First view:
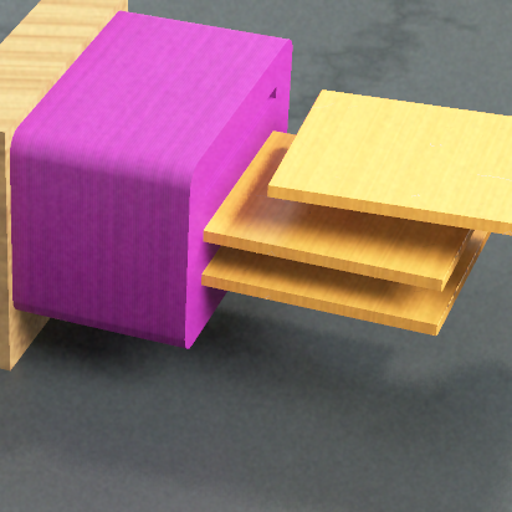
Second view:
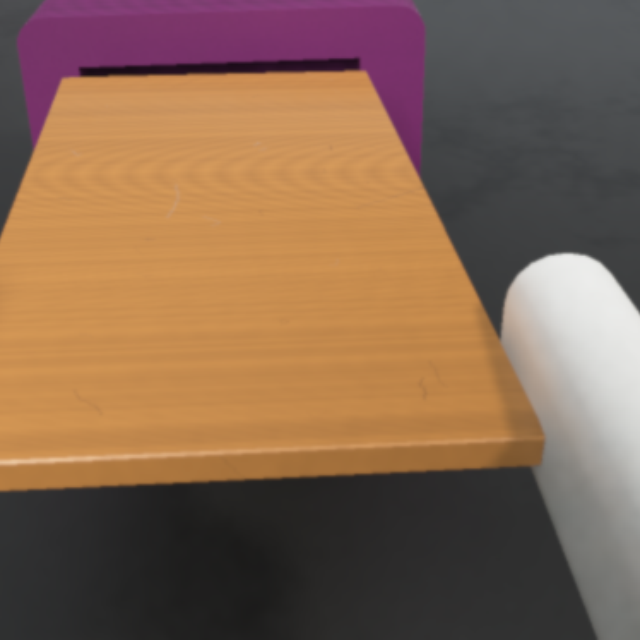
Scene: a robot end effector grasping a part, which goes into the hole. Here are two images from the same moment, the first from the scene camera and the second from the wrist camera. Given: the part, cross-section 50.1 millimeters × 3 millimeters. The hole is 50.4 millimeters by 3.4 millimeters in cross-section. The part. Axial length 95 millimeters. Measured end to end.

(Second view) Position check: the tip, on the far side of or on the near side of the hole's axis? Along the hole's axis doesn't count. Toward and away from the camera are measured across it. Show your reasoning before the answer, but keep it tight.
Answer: The second view: tip at (215, 82), hole at (219, 71)
The first view: tip at (295, 141), hole at (241, 140)
Let g be the gap along the axis, d the offset away from the second view's camera, and s the offset to the right in the second view
s ≈ -0.4 mm
In the second view it looks 1.9 mm out along the axis: 0.32 g + 0.95 d = 1.9
In the first view it looks 12.3 mm out along the axis: 0.96 g + 0.09 d + 0.25 s = 12.3
Solving: g = 13.1 mm, d = -2.4 mm
Answer: Near side
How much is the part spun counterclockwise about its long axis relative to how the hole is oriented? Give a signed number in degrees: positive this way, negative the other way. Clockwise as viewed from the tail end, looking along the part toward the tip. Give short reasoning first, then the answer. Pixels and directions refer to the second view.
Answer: Across its tip, its midline runs from (63, 86) to (365, 79)
Matched to the hole, that would run from (64, 91) to (365, 74)
So it's rolled about 2° clockwise
Answer: -2
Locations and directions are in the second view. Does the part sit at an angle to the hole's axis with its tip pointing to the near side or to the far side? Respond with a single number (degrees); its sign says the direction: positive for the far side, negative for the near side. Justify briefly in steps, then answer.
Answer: Tip at (215, 82)
50 mm back along its center line: (223, 216)
If it were straight, that would be at (195, 219)
The difference has a component of 6.1 px to the near side
At about 7.42 px/mm, that's 6.1 / 7.42 = 0.8 mm
Its tail end leans asin(0.8 / 50) = 1° that way, so its tip points to the far side
Answer: 1
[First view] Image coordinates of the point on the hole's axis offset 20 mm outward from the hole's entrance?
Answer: (322, 155)
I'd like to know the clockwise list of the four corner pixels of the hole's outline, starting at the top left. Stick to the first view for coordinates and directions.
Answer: (276, 86), (275, 98), (204, 197), (205, 185)
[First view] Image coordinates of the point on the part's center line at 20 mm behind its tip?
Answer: (379, 154)
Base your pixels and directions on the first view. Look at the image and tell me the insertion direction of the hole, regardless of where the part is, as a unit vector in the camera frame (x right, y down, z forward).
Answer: [-0.89, -0.24, 0.38]
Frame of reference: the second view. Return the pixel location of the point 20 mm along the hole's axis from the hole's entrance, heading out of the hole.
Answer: (214, 111)
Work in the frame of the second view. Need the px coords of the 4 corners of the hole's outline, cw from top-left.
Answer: (78, 67), (360, 57), (360, 75), (80, 85)
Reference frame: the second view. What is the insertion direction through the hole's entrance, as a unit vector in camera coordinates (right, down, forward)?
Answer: [0.00, -0.46, 0.89]
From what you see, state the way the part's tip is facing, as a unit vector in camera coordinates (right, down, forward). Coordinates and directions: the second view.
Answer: [-0.07, -0.45, 0.89]
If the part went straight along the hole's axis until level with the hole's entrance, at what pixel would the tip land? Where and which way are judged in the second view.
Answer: (219, 58)
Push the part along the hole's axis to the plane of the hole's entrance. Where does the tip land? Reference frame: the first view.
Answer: (242, 131)
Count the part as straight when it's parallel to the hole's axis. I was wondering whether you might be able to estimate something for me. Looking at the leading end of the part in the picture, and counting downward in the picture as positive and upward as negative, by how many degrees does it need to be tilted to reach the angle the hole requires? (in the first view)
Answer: -2°
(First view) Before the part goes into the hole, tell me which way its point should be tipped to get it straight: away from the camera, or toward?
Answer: Away
